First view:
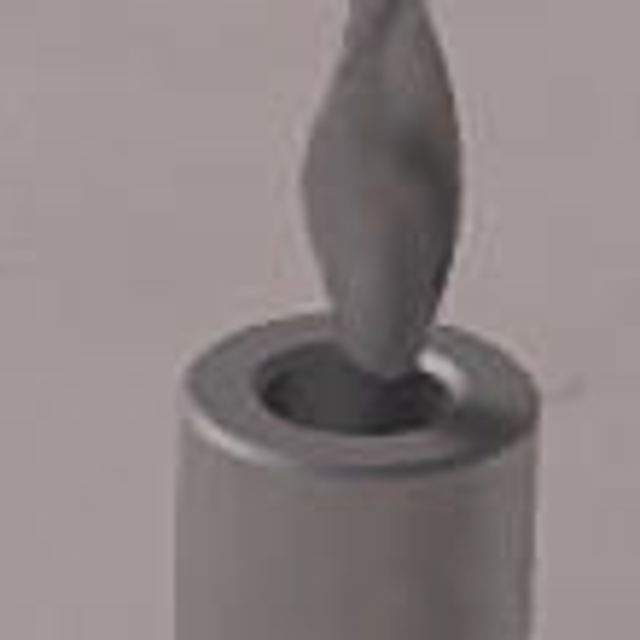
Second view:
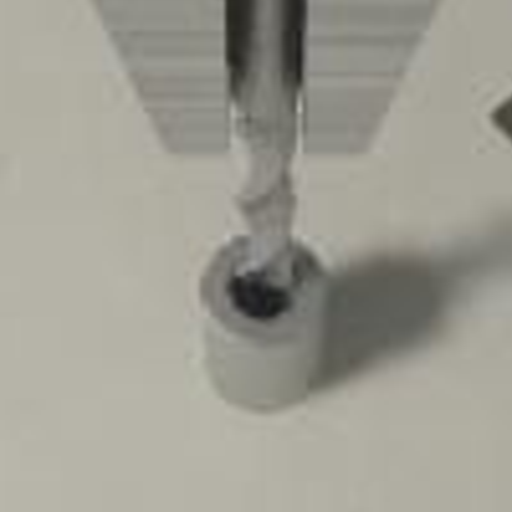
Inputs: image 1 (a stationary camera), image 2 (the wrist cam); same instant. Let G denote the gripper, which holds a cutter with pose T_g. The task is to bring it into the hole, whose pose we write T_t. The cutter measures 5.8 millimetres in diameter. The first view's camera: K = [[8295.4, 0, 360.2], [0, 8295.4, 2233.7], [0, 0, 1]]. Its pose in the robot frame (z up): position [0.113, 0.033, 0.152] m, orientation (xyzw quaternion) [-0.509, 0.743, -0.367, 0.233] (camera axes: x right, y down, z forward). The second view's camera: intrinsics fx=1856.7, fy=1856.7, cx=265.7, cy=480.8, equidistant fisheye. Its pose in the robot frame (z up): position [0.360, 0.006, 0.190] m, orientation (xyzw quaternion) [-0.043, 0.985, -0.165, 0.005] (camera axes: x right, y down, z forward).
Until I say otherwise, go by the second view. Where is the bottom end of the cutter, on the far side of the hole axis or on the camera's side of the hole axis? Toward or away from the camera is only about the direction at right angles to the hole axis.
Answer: Far side
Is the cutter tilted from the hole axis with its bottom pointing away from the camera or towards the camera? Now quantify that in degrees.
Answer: 0°
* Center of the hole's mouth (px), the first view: [359, 386]
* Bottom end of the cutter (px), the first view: [377, 342]
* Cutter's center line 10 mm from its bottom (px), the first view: [384, 79]
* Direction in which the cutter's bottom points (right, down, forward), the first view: [-0.03, 0.78, 0.62]
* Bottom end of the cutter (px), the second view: [264, 274]
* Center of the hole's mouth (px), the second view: [264, 286]
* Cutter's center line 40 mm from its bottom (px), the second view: [265, 65]
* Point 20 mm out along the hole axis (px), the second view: [264, 194]
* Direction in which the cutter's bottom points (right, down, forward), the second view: [0.00, 0.32, 0.95]
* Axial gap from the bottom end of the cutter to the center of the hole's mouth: 1.6 mm
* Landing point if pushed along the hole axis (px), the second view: [264, 280]
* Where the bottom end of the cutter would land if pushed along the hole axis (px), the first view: [375, 383]
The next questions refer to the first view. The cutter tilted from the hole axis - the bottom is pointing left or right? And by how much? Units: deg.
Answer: 0°
